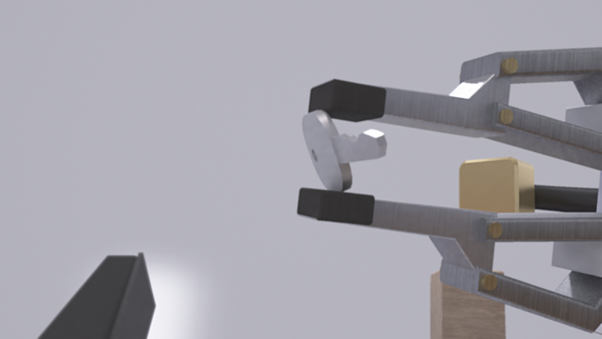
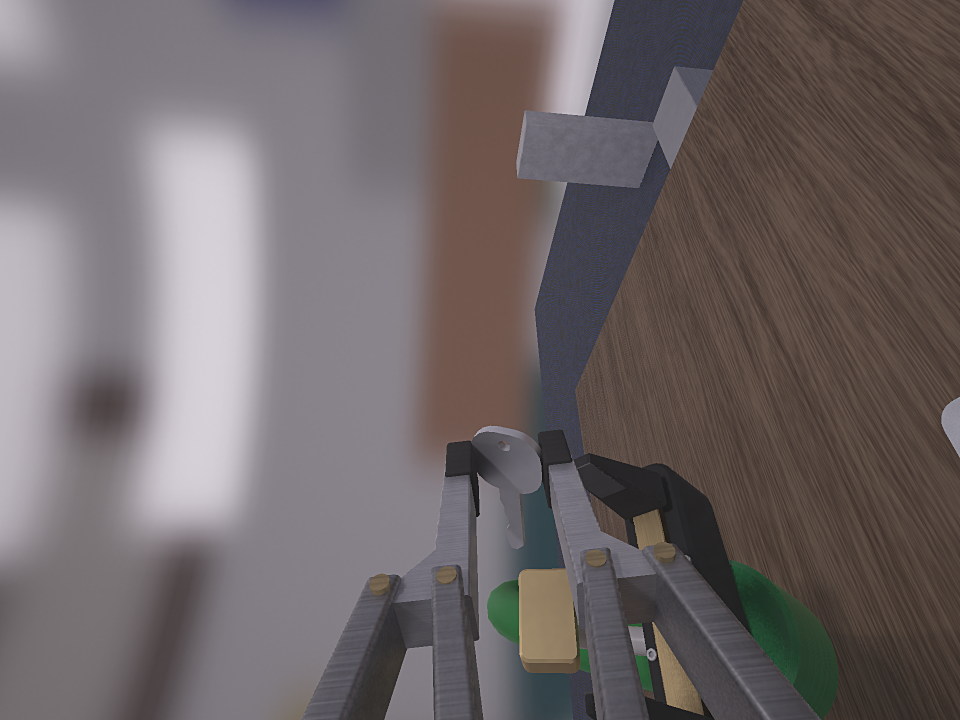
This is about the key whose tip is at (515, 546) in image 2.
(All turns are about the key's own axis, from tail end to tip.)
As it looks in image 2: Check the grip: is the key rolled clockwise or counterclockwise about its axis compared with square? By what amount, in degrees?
Clockwise, 27 degrees
